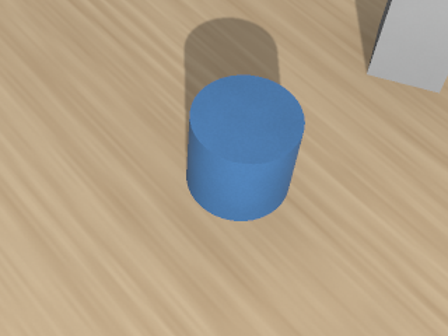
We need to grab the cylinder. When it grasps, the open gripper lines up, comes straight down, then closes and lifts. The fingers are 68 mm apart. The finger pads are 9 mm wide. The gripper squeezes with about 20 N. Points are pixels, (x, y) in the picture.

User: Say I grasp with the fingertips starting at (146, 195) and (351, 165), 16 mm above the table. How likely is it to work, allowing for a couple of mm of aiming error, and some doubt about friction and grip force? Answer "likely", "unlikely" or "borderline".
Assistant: borderline
